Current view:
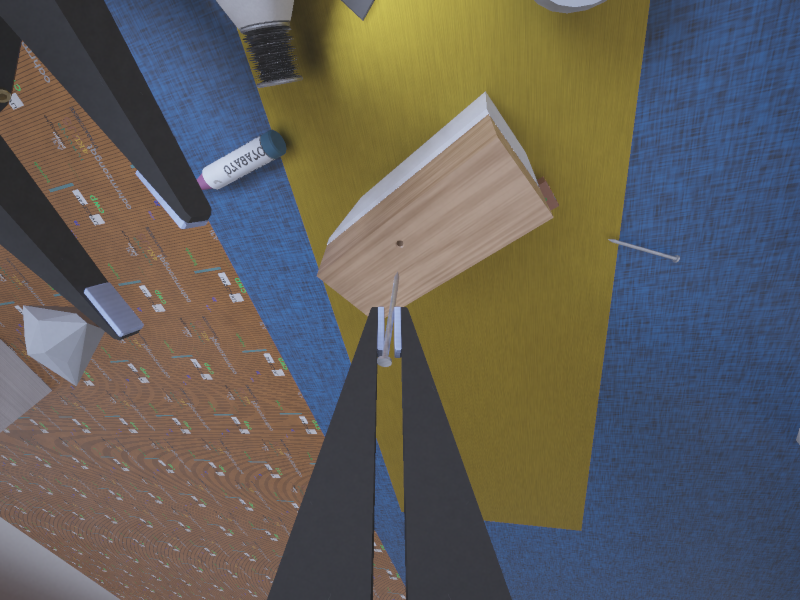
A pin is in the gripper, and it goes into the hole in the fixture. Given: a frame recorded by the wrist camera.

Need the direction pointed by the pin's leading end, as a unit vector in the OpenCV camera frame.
[0.11, -0.72, 0.69]
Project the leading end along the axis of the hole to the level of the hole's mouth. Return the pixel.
(399, 247)
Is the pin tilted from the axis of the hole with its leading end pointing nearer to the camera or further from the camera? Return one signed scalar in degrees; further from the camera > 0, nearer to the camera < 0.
-4
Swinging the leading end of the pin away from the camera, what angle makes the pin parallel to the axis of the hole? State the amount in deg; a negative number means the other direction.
4
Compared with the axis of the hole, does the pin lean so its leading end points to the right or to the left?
right
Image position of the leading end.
(397, 271)
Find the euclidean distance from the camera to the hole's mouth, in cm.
16.5 cm
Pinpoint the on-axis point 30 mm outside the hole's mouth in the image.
(395, 289)
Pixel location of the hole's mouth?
(399, 244)
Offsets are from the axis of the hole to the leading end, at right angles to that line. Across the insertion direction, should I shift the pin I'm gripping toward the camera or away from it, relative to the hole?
I should shift it toward the camera.
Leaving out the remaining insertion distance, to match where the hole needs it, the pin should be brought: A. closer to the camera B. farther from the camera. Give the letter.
A
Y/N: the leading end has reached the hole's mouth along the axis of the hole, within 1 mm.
no
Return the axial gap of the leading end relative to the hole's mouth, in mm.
17
